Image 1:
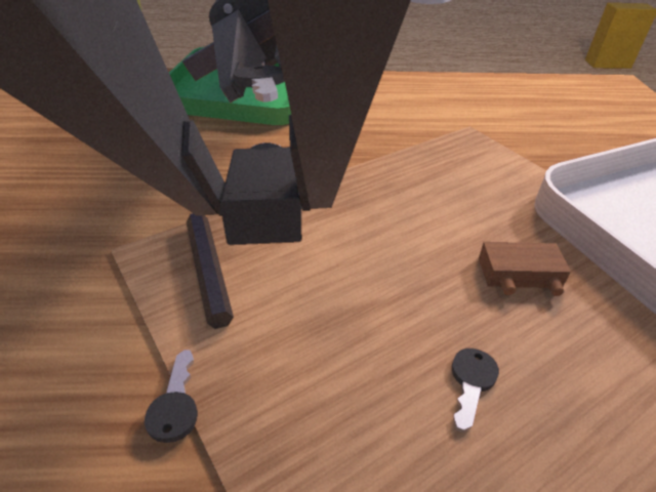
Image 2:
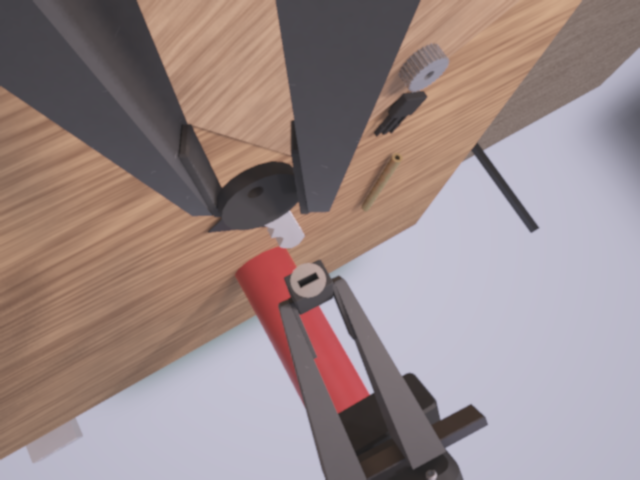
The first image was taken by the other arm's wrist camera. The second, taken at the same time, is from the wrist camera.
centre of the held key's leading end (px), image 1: (266, 97)
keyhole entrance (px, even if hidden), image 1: (268, 167)
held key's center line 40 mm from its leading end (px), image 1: (258, 71)
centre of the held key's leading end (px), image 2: (293, 242)
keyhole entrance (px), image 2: (308, 280)
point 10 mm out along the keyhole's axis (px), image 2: (306, 272)
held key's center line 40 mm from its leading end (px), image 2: (249, 181)
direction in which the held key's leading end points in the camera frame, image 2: [0.19, 0.34, 0.92]
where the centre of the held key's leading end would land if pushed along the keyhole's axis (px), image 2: (303, 285)
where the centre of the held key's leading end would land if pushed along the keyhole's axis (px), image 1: (256, 164)

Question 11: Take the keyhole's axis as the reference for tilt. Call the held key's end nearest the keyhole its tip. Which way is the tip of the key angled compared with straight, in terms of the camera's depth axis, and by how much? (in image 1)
Toward the camera, 6°

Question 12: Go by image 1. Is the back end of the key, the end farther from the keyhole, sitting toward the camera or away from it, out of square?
Away from it

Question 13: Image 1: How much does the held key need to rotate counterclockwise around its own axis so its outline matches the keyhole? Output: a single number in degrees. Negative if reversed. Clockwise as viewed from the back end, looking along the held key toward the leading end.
+1

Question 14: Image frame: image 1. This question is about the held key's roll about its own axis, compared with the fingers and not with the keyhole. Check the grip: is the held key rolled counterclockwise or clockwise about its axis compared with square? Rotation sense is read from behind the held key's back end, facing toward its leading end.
counterclockwise

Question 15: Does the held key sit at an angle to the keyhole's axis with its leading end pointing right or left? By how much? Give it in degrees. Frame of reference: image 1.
right, 7°

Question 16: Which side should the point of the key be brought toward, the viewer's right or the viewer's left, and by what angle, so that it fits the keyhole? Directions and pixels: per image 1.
The viewer's left, 7°

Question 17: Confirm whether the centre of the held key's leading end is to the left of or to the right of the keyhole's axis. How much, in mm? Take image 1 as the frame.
left, 3.1 mm

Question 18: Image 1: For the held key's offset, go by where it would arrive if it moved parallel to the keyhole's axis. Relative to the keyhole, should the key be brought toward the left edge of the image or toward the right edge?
It should be brought toward the right edge.
